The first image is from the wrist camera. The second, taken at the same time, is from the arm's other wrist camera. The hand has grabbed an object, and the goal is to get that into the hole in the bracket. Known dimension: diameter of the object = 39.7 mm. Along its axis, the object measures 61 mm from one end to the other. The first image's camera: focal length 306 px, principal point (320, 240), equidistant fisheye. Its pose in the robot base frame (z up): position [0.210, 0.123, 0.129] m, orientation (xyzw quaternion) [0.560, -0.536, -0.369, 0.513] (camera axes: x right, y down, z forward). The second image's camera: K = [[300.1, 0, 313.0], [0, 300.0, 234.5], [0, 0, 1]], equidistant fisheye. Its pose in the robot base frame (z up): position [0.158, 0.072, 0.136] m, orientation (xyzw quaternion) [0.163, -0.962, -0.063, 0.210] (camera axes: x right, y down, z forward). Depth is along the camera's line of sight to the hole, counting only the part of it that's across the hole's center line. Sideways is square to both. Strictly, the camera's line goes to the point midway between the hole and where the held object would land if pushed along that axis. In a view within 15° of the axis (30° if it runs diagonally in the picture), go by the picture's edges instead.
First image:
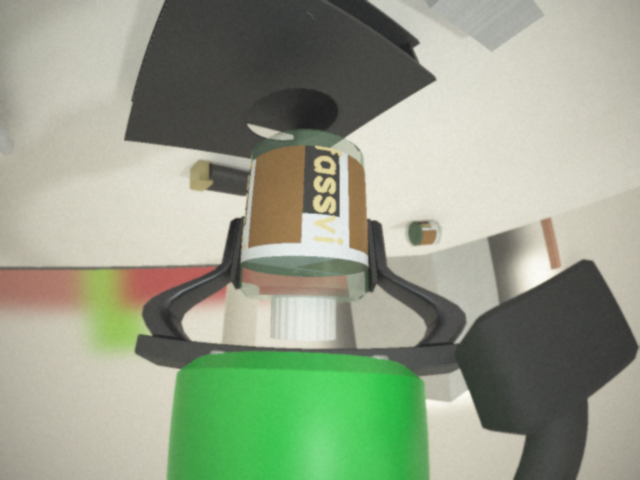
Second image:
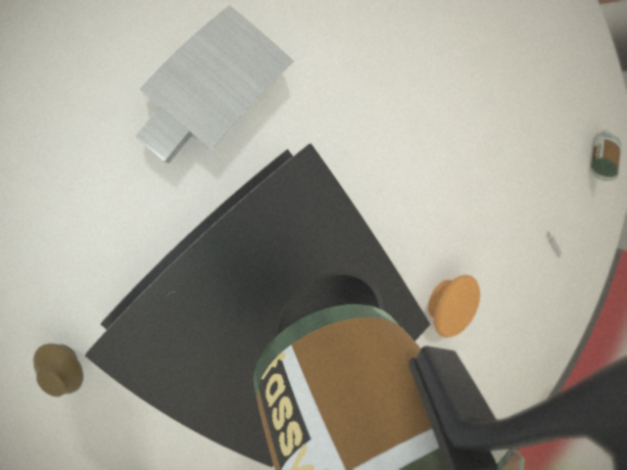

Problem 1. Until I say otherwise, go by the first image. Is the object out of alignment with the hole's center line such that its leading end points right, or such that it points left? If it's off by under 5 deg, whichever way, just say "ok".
right

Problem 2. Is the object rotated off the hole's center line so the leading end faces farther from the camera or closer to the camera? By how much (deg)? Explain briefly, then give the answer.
If it were straight, the object would be seen about 63° from end-on
It's seen about 60° from end-on
Its back end leans 63 - 60 = 3° closer to the camera, so its leading end points farther from the camera
Answer: 3 deg farther

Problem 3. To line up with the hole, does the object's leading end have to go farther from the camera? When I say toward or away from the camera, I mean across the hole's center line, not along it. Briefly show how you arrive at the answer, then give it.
The first image: leading end at (307, 157), hole at (292, 120)
The second image: leading end at (330, 365), hole at (333, 329)
Let g be the gap along the axis, d the offset away from the first image's camera, and s the offset to the right in the first image
s ≈ 3.9 mm
In the first image it looks 13.9 mm out along the axis: 0.82 g + 0.57 d - 0.01 s = 13.9
In the second image it looks -7.1 mm across the axis (right is positive): 0.63 d + 0.77 s = -7.1
Solving: g = 28.1 mm, d = -16.0 mm
Answer: yes
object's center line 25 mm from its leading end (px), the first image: (305, 225)
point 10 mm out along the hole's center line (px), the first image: (295, 139)
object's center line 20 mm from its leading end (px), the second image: (362, 425)
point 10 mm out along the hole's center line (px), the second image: (346, 342)
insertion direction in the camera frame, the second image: [-0.38, -0.19, 0.90]
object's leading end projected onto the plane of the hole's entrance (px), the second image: (293, 319)
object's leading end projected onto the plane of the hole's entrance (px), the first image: (299, 96)

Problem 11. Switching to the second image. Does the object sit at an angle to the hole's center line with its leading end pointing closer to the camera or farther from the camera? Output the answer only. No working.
closer

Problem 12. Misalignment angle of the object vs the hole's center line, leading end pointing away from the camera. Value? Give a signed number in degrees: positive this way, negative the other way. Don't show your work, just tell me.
-4
